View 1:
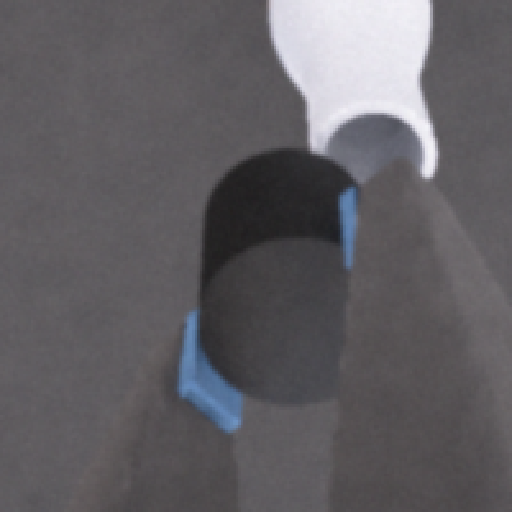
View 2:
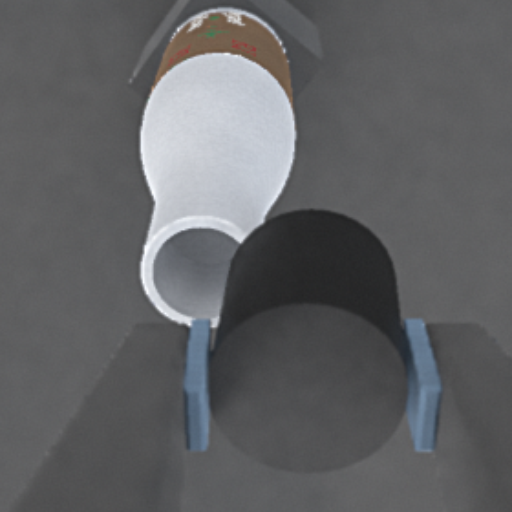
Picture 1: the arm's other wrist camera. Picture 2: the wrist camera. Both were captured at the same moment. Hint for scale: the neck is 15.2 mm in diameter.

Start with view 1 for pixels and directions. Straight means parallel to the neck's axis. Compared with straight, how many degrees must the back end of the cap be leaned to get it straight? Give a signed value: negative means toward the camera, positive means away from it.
+3°

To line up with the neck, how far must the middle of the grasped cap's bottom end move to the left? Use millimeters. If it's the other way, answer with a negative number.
-11.3

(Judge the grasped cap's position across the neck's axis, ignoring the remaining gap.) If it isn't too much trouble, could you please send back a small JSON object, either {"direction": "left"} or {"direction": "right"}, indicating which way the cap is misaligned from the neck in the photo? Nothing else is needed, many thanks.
{"direction": "left"}

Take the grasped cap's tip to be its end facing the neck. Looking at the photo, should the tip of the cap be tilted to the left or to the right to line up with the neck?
To the right.

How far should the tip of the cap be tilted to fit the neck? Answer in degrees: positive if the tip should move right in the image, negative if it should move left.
+2°

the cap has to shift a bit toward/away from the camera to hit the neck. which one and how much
toward, 7.2 mm

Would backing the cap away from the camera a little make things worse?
Yes
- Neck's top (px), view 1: (373, 159)
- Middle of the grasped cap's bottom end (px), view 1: (286, 224)
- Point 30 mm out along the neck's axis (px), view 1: (396, 295)
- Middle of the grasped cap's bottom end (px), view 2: (311, 287)
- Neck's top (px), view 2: (202, 274)
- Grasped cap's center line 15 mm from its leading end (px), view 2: (308, 349)
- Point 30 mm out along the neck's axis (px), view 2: (187, 406)
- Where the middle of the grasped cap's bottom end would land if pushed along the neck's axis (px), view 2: (311, 281)
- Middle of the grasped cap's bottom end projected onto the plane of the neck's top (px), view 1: (286, 218)

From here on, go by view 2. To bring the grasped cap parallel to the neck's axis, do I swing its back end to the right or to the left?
Right

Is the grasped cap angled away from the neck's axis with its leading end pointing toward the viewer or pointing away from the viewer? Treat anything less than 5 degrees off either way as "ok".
ok
